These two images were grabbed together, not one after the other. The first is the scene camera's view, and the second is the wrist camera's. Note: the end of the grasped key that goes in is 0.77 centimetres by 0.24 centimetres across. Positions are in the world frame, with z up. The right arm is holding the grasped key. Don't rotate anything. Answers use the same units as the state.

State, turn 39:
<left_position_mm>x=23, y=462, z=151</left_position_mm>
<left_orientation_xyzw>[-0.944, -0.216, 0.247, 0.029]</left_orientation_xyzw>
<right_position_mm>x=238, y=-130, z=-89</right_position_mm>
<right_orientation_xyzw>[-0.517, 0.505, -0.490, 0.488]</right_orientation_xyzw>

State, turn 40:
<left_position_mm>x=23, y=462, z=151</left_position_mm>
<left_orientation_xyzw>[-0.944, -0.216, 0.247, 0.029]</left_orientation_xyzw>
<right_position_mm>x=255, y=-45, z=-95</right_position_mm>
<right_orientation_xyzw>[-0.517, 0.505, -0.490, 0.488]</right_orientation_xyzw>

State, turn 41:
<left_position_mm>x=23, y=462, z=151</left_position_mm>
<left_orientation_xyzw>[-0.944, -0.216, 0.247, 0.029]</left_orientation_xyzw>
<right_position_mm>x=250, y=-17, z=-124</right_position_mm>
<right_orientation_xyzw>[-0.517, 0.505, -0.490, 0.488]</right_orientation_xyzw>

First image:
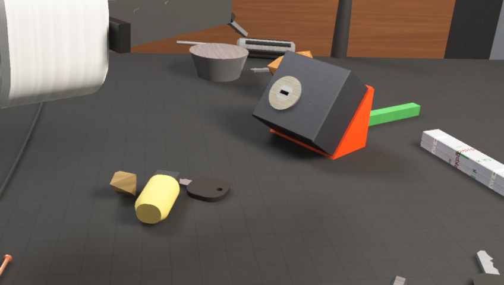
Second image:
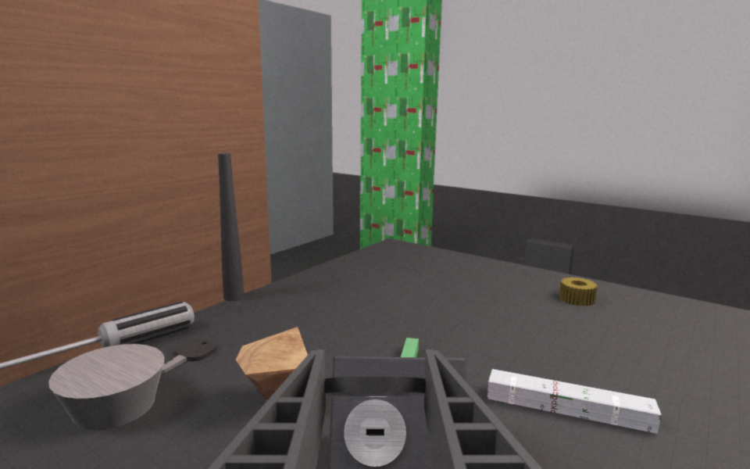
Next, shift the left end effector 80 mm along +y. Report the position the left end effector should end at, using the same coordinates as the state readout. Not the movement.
x=23, y=542, z=151
